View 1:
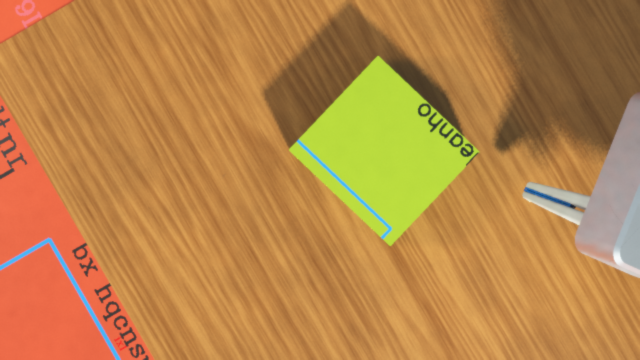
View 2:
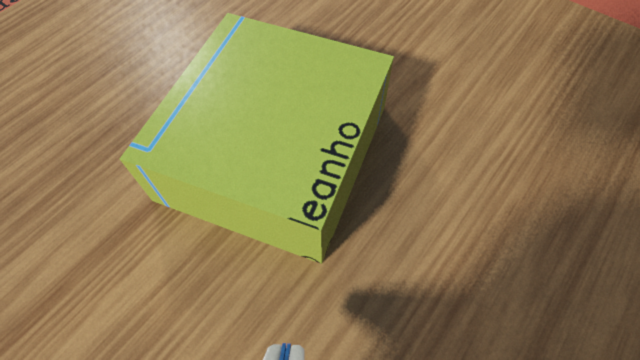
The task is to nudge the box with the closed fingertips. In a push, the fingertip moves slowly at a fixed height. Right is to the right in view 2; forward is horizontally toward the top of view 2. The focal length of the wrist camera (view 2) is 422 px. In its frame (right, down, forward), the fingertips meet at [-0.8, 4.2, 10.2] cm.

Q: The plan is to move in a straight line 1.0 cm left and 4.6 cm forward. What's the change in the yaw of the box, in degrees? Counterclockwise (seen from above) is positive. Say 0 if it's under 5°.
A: 0
